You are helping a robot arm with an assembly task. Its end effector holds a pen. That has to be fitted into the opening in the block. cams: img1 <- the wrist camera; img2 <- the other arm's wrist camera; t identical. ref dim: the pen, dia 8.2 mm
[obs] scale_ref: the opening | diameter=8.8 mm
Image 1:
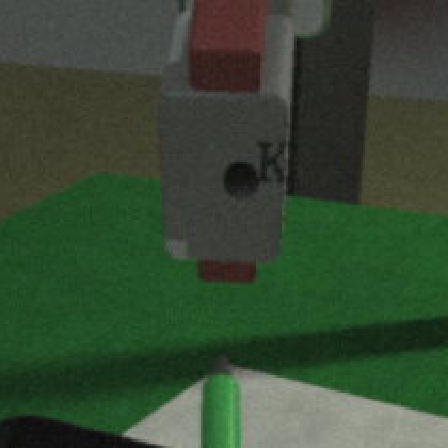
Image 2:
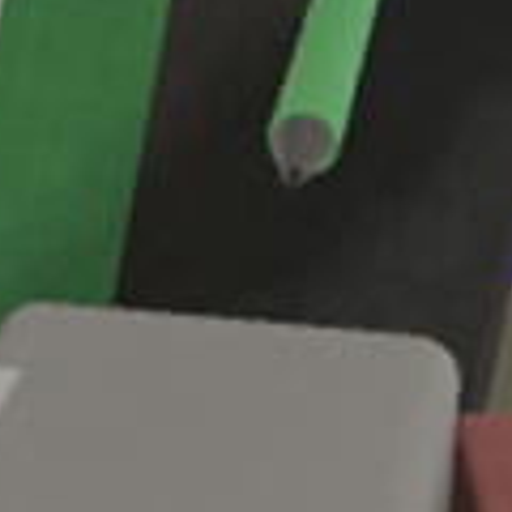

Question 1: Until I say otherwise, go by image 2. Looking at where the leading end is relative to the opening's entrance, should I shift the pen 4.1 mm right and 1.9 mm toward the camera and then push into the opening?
Not yet. Swing the pen's back end 3.0° right and 3.7° away from the camera, pivoting on its leading end. Then make that move, and slide it straight in.
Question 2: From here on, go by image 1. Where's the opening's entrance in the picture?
(241, 180)
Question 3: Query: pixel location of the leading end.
(220, 351)
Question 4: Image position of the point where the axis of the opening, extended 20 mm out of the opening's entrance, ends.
(235, 229)
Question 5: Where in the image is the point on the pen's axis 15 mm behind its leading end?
(220, 400)
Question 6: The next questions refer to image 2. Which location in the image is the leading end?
(290, 187)
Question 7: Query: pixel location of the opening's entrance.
(239, 425)
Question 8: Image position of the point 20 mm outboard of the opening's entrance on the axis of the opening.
(276, 328)
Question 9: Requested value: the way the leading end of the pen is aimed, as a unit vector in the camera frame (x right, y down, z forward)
[-0.18, 0.46, -0.87]
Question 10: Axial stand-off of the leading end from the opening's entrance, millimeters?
57.0 mm
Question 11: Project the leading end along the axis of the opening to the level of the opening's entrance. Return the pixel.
(188, 425)
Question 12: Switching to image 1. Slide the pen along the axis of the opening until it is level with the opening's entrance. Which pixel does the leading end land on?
(238, 199)
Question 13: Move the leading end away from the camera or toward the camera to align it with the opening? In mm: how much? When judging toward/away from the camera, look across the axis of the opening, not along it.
4.5 mm toward
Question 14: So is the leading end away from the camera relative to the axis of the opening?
yes
